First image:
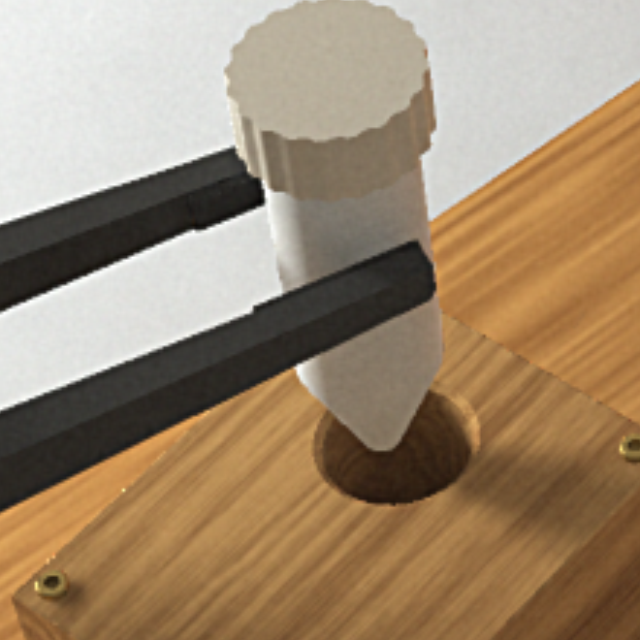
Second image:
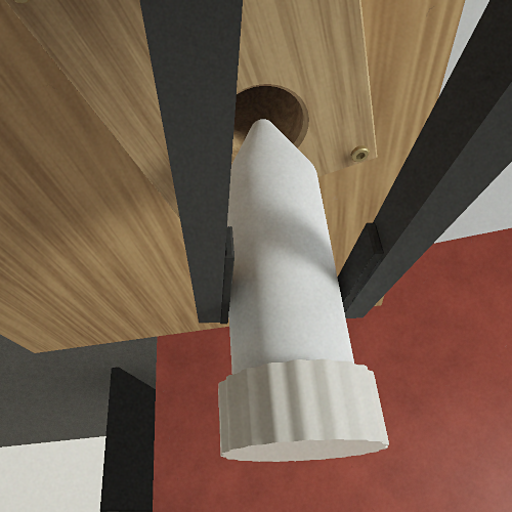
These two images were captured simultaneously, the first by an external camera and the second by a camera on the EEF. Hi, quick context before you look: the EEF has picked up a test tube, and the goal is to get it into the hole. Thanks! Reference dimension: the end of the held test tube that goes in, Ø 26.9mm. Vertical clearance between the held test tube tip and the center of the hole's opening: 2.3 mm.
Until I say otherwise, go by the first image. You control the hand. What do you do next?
Shift the test tube 2.4 mm right and 0.6 mm away from the camera. Then slide it straight in.
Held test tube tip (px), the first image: (382,437)
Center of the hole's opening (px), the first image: (396,440)
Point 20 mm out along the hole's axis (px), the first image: (384,370)
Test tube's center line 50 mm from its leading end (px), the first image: (354,255)
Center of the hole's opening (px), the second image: (259,130)
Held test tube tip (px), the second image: (261,128)
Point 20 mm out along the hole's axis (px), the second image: (266,176)
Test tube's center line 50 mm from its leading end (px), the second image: (278,264)
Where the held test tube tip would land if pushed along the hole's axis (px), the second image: (261,123)
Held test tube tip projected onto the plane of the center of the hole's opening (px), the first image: (383,444)
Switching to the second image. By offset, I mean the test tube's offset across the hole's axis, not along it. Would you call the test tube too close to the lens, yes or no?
Yes
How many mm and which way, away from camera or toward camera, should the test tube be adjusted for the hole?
2.4 mm away from the camera.
